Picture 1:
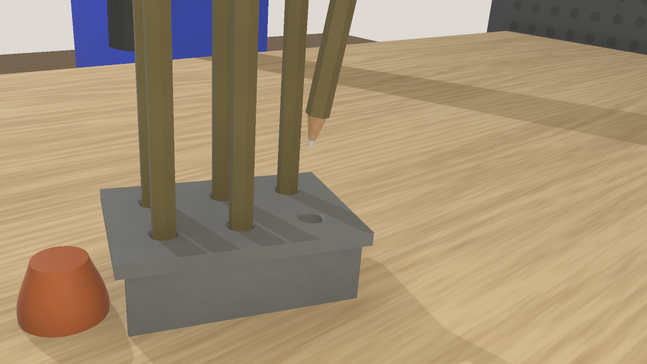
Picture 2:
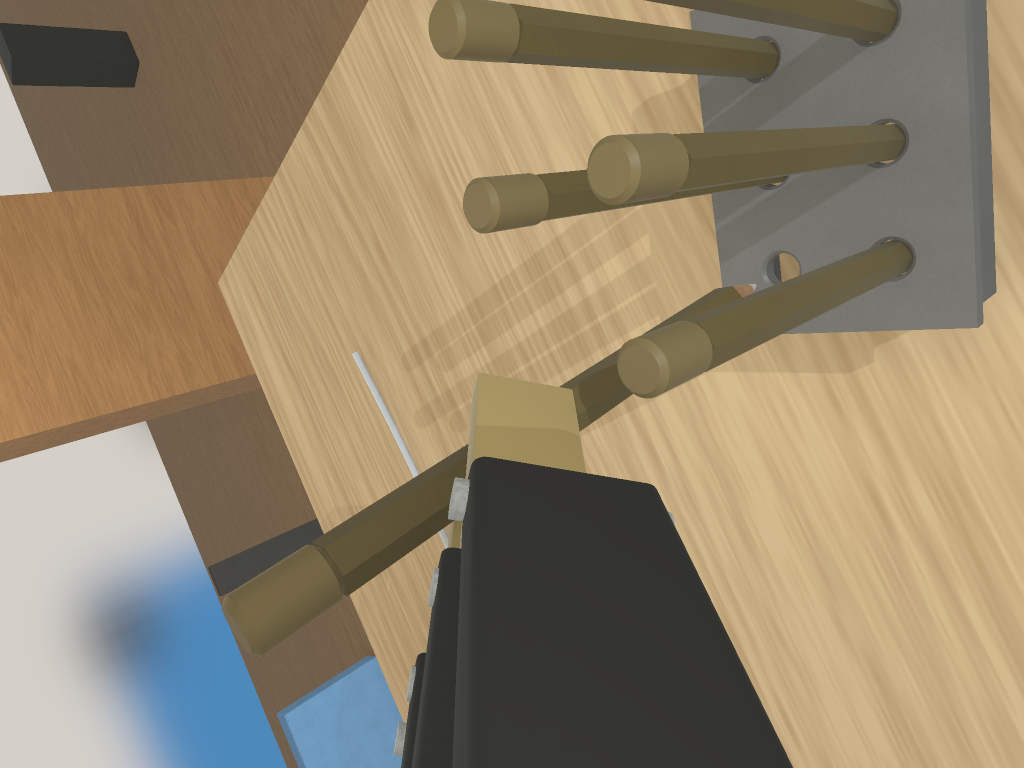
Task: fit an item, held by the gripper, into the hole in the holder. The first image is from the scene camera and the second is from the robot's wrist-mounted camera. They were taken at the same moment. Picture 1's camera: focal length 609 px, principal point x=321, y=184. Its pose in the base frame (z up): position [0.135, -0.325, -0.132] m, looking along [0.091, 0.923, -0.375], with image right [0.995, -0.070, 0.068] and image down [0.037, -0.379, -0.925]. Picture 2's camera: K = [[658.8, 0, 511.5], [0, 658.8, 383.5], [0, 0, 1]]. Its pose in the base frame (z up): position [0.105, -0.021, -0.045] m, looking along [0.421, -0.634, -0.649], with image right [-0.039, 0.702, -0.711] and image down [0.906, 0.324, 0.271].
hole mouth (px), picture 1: x=310, y=217
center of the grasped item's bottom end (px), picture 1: x=309, y=147
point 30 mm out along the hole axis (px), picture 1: x=315, y=147
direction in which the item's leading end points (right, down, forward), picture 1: [-0.22, 0.91, 0.34]
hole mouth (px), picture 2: x=781, y=270
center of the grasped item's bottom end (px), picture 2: x=754, y=285
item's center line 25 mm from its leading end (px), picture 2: x=704, y=318
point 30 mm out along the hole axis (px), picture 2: x=731, y=288
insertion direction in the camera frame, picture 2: [0.71, -0.27, 0.65]
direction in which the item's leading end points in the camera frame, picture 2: [0.70, -0.41, 0.59]
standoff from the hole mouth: 28 mm
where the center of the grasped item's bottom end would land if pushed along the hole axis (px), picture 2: x=800, y=268
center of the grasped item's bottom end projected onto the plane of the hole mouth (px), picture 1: x=305, y=211
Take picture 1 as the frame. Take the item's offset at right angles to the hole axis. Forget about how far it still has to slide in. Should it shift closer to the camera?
Yes
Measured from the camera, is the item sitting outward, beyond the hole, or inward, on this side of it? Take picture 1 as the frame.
Outward
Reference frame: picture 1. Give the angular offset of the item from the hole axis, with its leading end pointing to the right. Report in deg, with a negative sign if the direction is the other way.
-9
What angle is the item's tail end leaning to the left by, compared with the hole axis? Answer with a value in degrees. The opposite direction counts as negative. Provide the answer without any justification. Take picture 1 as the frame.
-9
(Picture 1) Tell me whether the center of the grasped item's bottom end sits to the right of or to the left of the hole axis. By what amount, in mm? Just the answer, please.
2 mm left
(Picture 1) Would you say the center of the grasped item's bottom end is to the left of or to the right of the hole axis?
left
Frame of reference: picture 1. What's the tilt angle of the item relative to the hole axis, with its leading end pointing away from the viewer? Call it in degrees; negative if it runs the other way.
-1
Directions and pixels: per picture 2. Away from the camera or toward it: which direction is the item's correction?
Away from the camera.
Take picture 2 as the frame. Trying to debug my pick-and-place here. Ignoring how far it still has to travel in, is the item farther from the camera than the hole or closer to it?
Closer
